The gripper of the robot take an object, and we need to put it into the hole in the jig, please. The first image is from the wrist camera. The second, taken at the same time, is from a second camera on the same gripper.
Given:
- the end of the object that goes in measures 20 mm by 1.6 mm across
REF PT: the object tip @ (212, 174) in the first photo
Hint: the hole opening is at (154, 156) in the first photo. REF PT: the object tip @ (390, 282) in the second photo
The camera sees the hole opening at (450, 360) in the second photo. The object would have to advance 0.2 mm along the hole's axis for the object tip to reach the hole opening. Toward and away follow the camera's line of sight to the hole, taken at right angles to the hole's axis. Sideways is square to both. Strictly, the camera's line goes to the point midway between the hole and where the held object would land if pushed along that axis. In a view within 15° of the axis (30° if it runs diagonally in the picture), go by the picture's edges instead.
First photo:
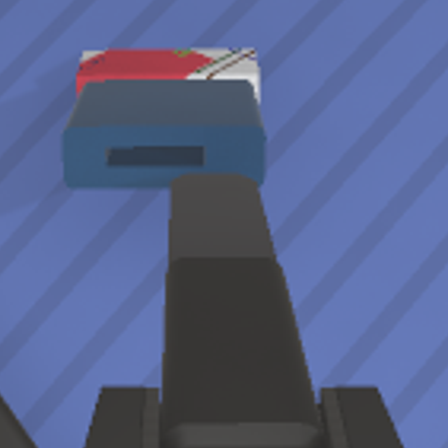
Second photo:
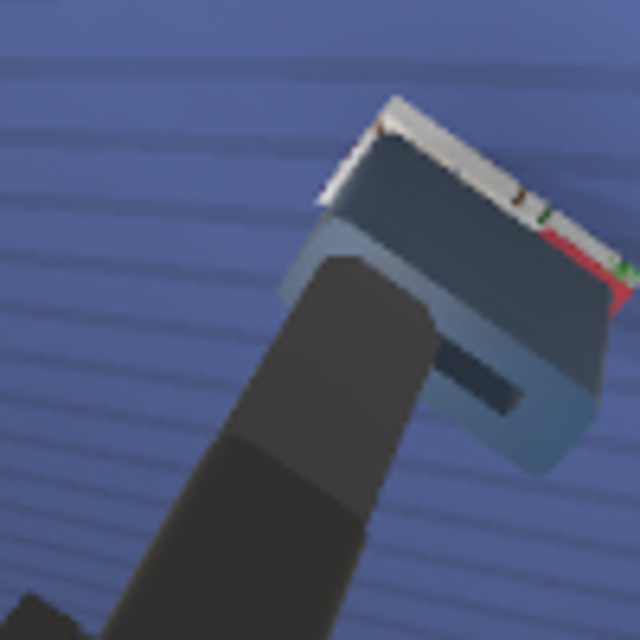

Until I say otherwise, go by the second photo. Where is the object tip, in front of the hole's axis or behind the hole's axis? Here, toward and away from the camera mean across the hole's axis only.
in front

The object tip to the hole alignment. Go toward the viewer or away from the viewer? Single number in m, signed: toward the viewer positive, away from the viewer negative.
-0.0081

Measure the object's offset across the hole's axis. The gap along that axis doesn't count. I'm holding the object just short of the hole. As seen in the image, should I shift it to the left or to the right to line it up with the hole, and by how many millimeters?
To the right, 12.0 mm

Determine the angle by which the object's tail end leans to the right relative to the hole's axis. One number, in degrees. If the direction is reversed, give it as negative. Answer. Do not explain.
-1.3
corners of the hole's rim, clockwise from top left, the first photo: (105, 147), (204, 146), (204, 166), (106, 167)
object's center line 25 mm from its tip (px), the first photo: (216, 207)
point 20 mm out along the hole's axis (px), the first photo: (151, 184)
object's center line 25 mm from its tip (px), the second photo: (354, 353)
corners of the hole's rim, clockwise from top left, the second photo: (394, 300), (526, 393), (506, 418), (374, 326)
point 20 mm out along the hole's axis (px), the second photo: (432, 416)
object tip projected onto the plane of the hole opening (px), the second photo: (390, 281)
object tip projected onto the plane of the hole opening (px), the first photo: (212, 174)

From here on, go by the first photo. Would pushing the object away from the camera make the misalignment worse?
Yes

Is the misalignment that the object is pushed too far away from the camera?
Yes
